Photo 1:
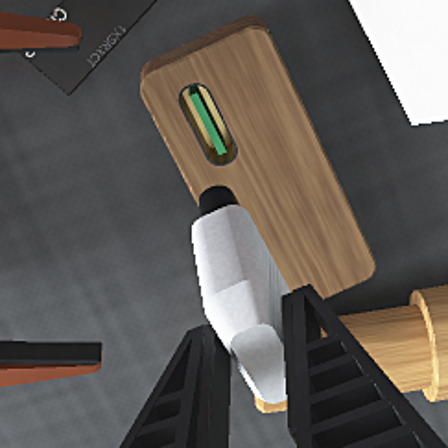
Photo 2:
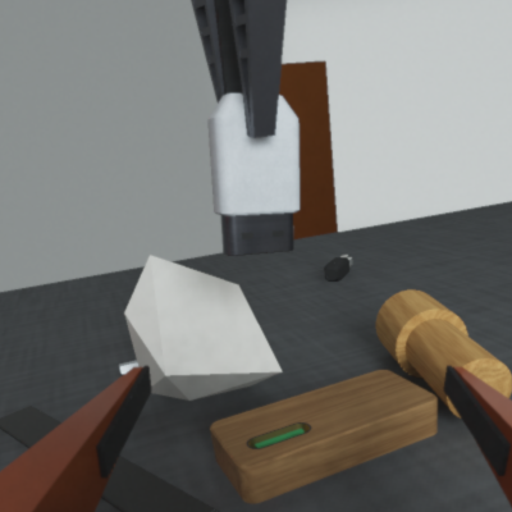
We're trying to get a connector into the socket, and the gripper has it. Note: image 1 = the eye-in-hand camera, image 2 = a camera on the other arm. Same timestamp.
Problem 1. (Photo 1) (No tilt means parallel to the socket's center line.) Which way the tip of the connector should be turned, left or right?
It should be turned to the right.
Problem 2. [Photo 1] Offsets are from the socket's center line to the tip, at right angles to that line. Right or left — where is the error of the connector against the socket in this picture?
Right
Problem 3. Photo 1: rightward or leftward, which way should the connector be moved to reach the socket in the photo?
leftward
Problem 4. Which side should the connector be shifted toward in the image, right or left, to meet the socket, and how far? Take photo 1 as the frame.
Left, 2.1 mm
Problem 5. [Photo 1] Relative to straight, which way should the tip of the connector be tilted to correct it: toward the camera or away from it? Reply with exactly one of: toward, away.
away
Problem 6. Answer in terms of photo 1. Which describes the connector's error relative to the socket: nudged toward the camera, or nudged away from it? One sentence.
It's nudged away from the camera.
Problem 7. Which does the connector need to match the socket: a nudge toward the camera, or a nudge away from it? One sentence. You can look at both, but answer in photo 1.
It needs a nudge toward the camera.
